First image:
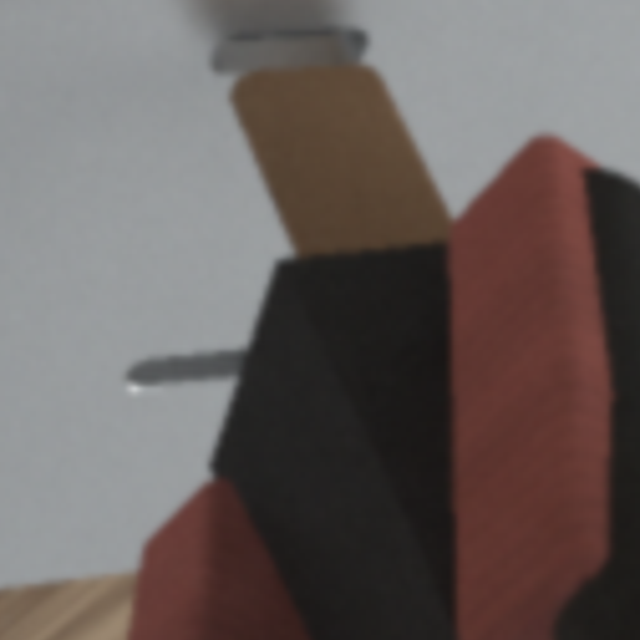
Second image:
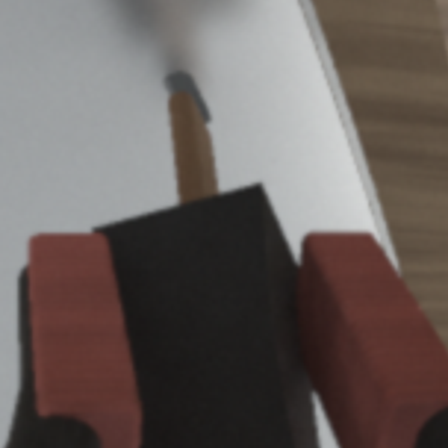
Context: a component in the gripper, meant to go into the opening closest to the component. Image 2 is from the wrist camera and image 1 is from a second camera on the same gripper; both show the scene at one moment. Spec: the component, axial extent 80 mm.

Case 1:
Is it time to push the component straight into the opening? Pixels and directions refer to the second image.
Yes. It's lined up and straight, so guide it straight in.

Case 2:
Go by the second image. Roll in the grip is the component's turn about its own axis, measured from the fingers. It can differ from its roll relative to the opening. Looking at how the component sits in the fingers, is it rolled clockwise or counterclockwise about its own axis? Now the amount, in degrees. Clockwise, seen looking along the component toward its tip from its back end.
25° counterclockwise

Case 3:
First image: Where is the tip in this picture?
(304, 83)

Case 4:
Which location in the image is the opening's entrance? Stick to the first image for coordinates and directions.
(291, 52)

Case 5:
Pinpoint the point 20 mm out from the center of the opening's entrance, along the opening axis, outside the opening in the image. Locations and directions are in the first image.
(419, 326)

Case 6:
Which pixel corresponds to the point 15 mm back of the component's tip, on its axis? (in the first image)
(399, 289)

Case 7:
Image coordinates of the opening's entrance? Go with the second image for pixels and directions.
(188, 101)

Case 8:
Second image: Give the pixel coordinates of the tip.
(189, 118)

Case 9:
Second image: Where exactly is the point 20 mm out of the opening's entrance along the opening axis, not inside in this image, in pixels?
(206, 253)

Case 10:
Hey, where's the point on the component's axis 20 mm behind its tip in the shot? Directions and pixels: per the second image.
(208, 274)

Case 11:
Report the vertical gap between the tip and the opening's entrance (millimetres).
2.5

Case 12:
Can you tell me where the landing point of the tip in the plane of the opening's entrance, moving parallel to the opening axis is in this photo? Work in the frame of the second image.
(187, 100)

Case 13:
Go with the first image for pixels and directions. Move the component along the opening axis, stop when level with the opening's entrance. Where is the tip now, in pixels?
(290, 52)
